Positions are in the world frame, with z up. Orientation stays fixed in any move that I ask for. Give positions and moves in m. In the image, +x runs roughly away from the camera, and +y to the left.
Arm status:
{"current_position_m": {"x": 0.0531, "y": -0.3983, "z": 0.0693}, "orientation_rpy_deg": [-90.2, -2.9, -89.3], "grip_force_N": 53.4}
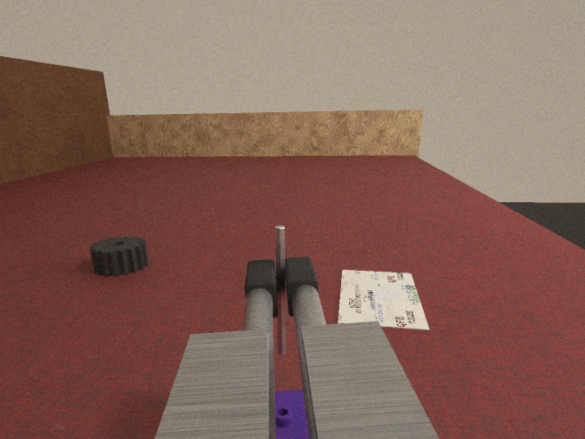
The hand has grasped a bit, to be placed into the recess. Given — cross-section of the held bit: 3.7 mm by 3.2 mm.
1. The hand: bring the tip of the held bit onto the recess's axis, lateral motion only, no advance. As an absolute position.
{"x": 0.0503, "y": -0.3982, "z": 0.0693}
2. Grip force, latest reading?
53.4 N
